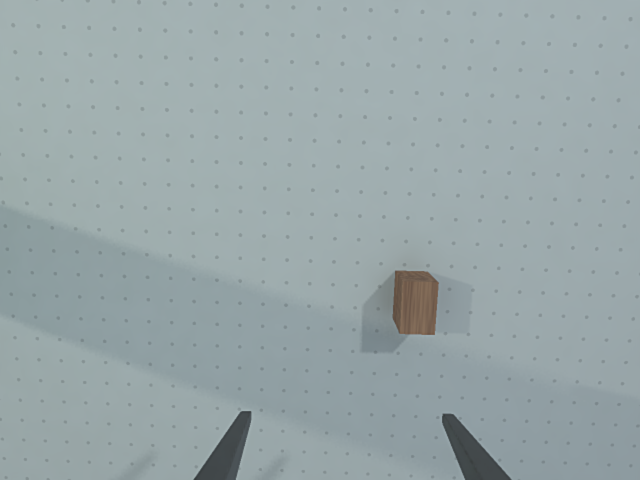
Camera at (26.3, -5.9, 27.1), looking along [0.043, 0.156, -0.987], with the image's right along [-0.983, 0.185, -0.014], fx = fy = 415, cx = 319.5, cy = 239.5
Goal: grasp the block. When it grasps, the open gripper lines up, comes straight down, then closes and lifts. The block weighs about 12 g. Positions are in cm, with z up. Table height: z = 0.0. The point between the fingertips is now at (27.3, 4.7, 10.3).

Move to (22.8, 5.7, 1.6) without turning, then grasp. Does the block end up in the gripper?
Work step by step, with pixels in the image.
Open fingertips: (346, 339) and (476, 341)
Their height above the table: 1.6 cm
Way in: clear.
Between the pads: nothing. They close 0.6 cm to the side of it.
Answer: No

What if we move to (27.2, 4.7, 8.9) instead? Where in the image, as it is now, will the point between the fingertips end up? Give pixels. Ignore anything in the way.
(347, 398)

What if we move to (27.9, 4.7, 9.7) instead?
(332, 409)

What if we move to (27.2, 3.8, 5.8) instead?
(342, 353)

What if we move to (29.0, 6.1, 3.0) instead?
(318, 373)
